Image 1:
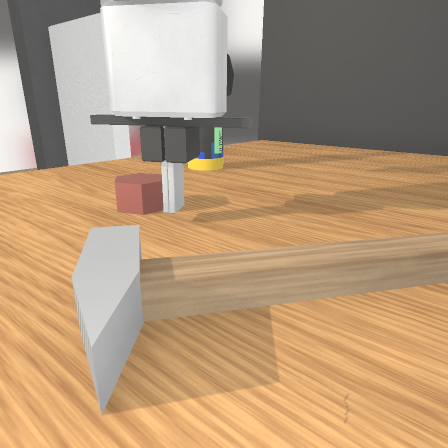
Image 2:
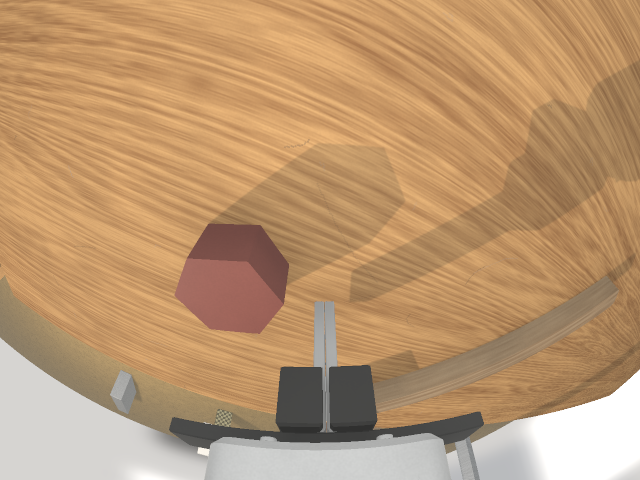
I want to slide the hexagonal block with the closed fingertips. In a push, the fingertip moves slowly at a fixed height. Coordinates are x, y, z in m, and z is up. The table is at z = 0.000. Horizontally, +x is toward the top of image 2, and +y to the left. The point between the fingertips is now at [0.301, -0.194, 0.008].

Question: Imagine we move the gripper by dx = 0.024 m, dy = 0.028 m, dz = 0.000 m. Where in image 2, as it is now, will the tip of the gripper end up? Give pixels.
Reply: [259, 277]

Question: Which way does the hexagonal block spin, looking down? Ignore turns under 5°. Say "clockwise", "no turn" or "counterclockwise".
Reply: counterclockwise
